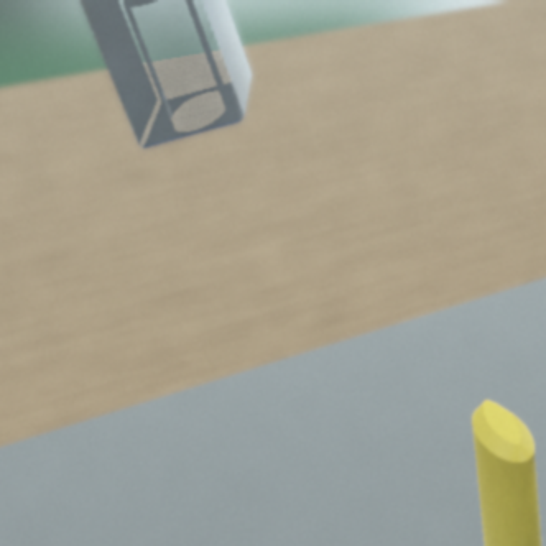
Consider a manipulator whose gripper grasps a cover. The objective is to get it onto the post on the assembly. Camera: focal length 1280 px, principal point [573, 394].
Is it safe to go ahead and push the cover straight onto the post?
Not yet. Swing the cover's upper end 10° right, pivoting on its leading end. Roll it 10° counterclockwise, as seen from its upper end. Shift the cover 25 mm right and 16 mm toward the camera. Then slide it straight on.
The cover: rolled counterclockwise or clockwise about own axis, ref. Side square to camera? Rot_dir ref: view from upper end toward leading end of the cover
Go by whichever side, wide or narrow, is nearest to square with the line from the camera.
Clockwise
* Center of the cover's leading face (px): [199, 110]
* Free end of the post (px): [501, 421]
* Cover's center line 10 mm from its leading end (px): [160, 7]
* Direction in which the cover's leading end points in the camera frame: [0.22, 0.85, 0.49]
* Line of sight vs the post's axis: 63°
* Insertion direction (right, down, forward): [0.05, 0.89, 0.44]
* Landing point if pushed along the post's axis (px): [250, 386]
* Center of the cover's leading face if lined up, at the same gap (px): [475, 124]
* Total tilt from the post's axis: 10°
